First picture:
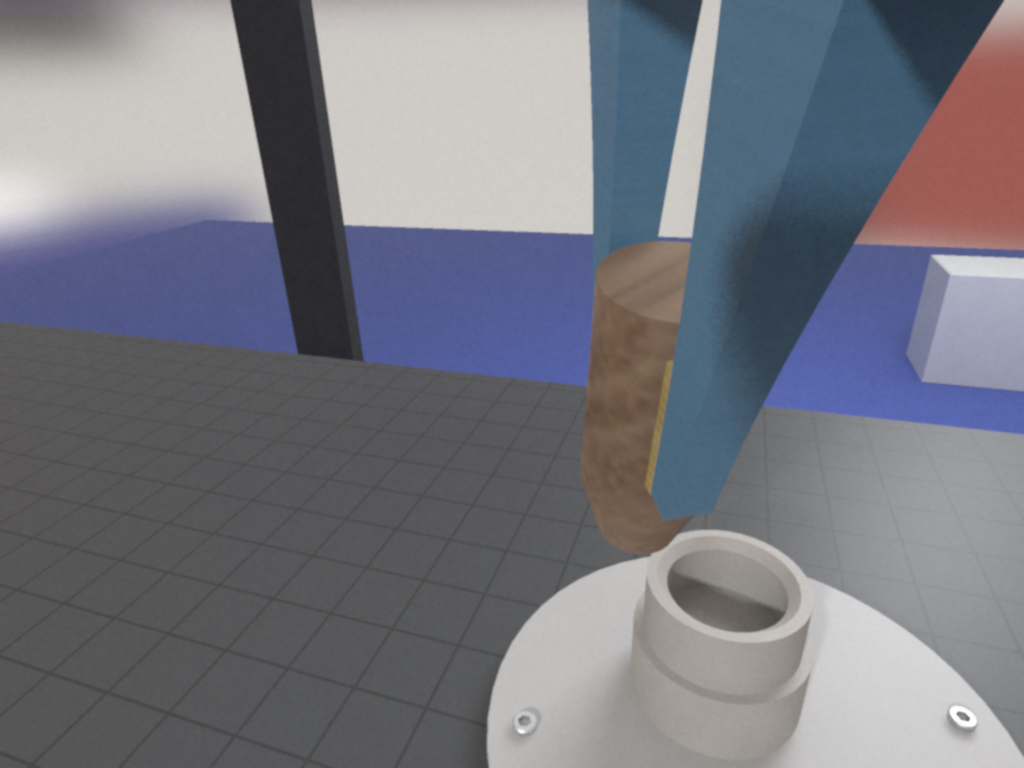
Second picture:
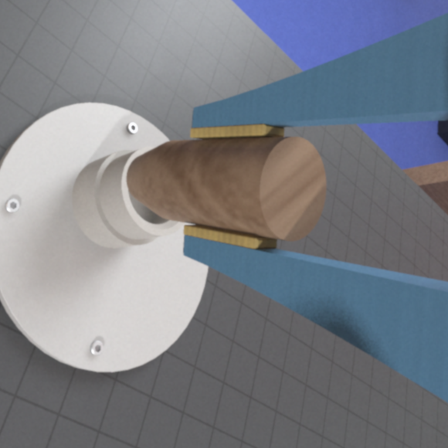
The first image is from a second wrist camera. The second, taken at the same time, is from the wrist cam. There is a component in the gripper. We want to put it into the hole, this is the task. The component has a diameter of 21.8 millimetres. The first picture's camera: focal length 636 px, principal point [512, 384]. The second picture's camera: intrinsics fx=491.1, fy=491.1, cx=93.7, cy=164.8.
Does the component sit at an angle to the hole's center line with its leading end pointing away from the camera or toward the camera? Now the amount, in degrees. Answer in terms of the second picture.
away, 5 degrees
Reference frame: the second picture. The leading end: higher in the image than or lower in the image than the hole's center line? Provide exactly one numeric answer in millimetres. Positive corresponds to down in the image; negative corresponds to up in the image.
-4.8
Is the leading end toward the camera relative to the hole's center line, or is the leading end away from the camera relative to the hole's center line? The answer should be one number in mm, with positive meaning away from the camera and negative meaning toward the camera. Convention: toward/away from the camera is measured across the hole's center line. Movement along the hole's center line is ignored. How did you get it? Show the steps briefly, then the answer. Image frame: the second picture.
The second picture: leading end at [145, 178], hole at [158, 190]
The first picture: leading end at [636, 522], hole at [727, 579]
Let g be the gap along the axis, d the offset away from the second picture's camera, and s the offset downward in the second picture
s ≈ -4.8 mm
In the second picture it looks -2.6 mm out along the axis: 0.67 g + 0.74 d + 0.02 s = -2.6
In the first picture it looks -16.7 mm across the axis (right is positive): 0.69 d + 0.73 s = -16.7
Solving: g = 17.4 mm, d = -19.1 mm
Answer: -19.1
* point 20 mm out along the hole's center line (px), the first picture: [739, 496]
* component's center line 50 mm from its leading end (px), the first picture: [678, 280]
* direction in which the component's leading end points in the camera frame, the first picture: [0.01, 0.78, 0.63]
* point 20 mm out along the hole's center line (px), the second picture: [199, 179]
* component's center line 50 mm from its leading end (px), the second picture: [293, 188]
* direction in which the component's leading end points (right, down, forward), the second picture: [-0.53, -0.02, 0.85]
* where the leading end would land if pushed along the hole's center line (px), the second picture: [111, 188]
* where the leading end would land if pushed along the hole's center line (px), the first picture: [632, 595]
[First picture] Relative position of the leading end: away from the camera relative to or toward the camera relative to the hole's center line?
toward
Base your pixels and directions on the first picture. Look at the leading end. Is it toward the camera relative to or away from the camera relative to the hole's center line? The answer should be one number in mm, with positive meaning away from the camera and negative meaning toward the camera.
-9.2
